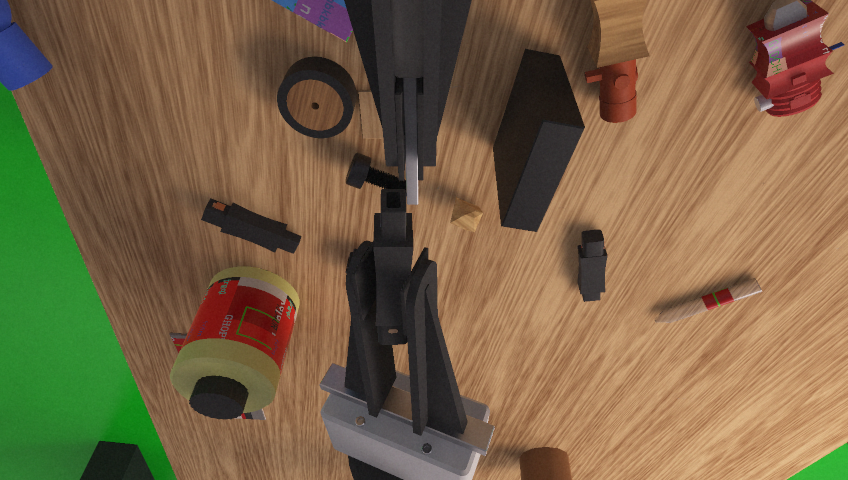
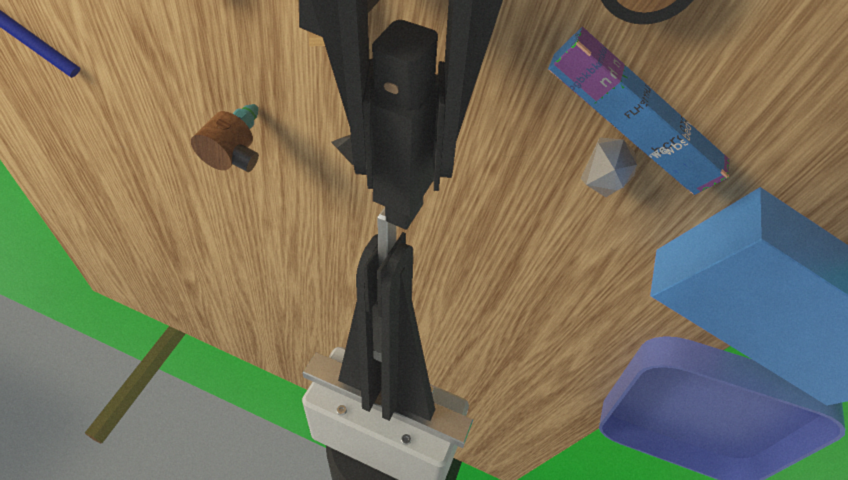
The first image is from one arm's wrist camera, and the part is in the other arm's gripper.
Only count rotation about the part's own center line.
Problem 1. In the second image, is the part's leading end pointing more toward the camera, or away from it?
Away

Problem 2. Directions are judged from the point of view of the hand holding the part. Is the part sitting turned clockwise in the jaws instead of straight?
Yes

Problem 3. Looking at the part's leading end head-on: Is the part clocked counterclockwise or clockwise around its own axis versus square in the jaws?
Counterclockwise

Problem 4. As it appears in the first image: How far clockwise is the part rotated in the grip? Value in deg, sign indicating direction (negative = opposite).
-26

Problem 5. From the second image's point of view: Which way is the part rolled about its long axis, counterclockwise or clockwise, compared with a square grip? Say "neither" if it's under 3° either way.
Clockwise
